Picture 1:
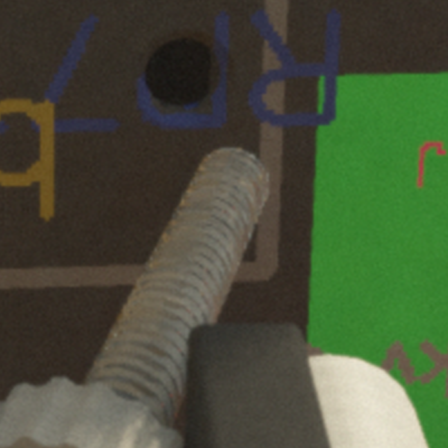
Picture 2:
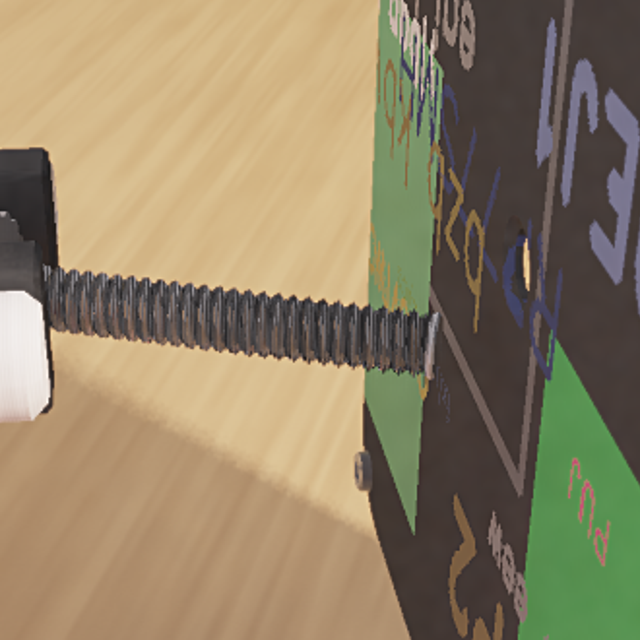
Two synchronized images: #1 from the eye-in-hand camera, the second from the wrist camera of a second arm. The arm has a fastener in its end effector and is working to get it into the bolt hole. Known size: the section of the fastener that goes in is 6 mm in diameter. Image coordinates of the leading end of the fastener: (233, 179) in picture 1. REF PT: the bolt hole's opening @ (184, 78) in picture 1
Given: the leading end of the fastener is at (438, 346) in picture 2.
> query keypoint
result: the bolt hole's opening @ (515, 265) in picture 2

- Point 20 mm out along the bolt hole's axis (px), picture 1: (221, 190)
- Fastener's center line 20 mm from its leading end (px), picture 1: (172, 309)
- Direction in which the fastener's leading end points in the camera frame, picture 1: [0.31, -0.25, 0.92]
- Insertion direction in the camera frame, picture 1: [-0.06, -0.26, 0.96]
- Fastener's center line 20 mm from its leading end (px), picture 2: (212, 318)
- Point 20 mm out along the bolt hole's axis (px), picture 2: (285, 277)
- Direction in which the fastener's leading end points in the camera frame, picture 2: [0.98, 0.13, -0.16]
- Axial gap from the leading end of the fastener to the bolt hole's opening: 7 mm
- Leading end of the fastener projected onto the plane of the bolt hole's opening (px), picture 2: (519, 341)
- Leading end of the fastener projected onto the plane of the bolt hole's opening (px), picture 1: (219, 140)
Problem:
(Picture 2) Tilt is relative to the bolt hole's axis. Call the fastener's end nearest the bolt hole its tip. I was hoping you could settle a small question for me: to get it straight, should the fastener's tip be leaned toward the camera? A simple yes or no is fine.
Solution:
No
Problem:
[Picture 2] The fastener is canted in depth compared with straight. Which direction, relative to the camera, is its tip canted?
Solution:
Toward the camera
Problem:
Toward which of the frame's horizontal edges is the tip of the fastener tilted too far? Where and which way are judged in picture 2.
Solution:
Toward the bottom edge
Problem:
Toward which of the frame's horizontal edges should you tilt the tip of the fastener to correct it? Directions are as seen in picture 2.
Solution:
Toward the top edge
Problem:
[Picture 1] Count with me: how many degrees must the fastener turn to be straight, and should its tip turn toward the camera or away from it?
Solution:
7 degrees, toward the camera.
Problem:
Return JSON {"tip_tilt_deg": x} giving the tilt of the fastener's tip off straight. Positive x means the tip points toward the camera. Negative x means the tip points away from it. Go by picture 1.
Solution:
{"tip_tilt_deg": -7}
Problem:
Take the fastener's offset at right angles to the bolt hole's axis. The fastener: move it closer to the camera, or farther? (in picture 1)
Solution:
Closer
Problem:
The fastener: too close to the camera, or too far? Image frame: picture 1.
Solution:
Too far
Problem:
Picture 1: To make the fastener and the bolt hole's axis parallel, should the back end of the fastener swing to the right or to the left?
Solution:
Right
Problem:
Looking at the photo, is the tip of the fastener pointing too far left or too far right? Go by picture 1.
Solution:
It's pointing too far right.
